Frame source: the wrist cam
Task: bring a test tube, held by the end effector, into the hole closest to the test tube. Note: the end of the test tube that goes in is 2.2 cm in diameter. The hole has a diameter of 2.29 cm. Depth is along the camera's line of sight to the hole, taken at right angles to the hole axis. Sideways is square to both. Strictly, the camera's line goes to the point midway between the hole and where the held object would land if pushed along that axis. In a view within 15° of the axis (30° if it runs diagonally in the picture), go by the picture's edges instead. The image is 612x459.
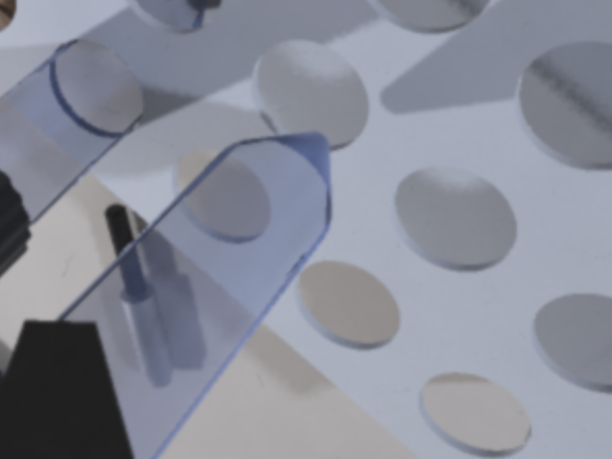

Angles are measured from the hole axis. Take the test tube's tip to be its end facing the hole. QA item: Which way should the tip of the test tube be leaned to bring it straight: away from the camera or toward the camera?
The tip should be leaned 4° toward the camera.
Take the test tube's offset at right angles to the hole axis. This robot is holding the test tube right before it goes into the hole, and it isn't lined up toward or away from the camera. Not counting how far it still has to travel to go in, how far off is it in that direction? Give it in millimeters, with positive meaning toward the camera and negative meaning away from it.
-1.2 mm
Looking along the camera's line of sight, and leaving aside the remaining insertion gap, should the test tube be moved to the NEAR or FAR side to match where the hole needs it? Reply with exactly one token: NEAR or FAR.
NEAR
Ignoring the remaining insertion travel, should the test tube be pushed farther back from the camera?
No.
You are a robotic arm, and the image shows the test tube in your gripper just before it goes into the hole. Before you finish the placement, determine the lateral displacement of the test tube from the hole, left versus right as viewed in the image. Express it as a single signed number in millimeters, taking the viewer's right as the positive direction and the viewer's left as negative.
+6.3 mm
